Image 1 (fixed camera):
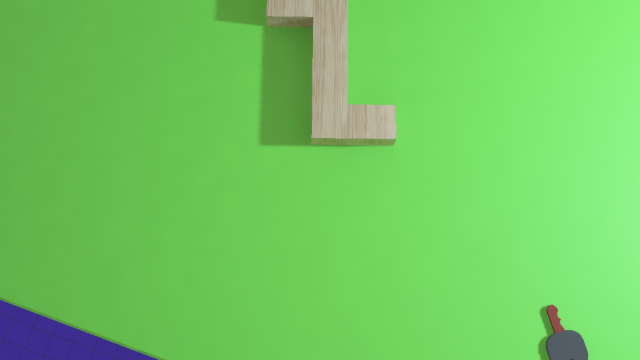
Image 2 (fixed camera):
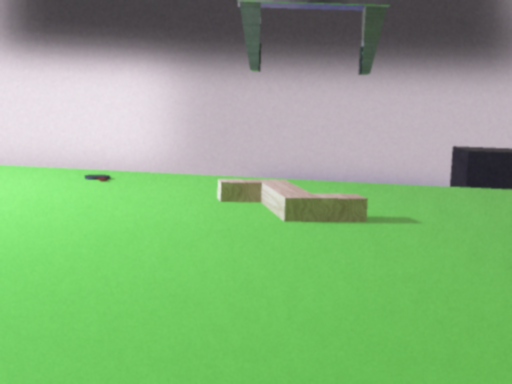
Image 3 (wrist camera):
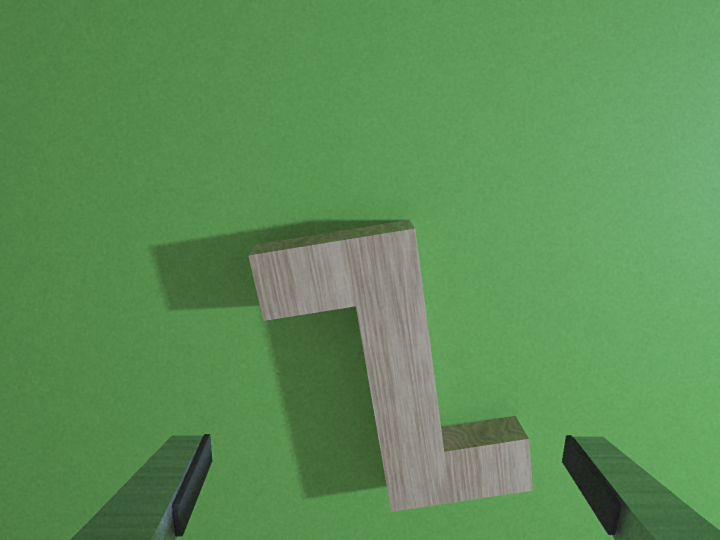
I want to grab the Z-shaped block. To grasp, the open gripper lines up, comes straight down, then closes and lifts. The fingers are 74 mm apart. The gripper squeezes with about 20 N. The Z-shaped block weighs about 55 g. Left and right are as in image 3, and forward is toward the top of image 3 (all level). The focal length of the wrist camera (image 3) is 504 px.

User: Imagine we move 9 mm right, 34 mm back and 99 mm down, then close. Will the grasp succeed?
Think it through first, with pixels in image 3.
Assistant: Open fingertips: (301, 370) and (478, 371)
Their height above the table: 10 mm
Way in: clear.
The fingers overlap it by 8 mm from their tips.
Width at the pads: 27 mm
Once gripped, the pads press on it about 10° from head-on.
Weight: about 55 g
Center of mass: (399, 372), 1 mm horizontally from the middle of where it's gripped
The pads can hold that.
Answer: Yes
